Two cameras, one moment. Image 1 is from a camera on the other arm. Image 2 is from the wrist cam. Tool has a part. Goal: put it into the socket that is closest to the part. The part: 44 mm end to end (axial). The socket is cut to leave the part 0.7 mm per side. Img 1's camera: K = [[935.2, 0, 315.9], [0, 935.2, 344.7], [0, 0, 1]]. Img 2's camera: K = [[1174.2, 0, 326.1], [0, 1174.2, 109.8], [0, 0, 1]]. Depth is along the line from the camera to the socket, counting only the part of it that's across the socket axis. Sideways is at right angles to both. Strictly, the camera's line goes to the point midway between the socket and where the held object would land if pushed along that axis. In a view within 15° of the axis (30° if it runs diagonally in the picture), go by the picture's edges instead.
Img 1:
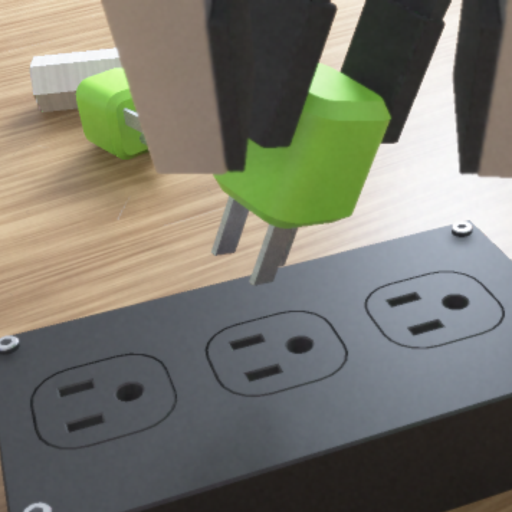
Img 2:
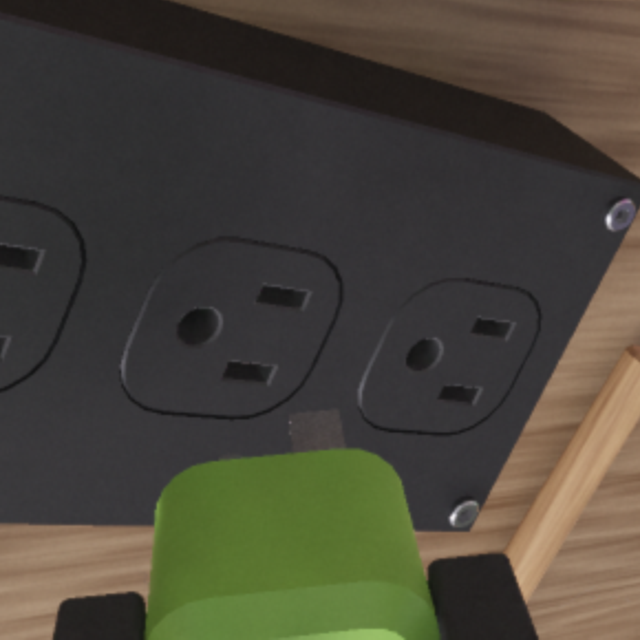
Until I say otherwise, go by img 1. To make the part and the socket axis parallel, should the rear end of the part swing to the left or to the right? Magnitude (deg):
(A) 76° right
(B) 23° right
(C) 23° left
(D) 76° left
C

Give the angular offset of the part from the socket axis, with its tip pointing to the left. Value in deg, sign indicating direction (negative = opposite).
23

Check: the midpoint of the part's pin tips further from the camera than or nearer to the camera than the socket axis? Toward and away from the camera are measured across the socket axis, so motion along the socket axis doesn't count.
further

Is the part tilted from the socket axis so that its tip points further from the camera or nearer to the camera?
nearer

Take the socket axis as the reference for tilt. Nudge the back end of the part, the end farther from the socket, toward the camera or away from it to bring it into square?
Toward the camera

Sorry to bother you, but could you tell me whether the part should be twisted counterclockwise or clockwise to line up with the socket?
Clockwise
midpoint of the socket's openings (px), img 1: x=275, y=351
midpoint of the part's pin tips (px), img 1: x=257, y=265
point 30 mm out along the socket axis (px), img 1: x=263, y=240
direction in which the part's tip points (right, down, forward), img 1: [-0.33, 0.81, 0.48]
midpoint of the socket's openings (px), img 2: x=235, y=332
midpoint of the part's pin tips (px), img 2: x=277, y=463
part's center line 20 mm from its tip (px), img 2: x=285, y=562
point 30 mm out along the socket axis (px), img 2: x=330, y=472
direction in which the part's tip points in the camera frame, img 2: [-0.09, -0.27, 0.96]
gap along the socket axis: 19.9 mm
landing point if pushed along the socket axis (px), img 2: x=220, y=372
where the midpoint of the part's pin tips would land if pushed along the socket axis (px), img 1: x=265, y=336
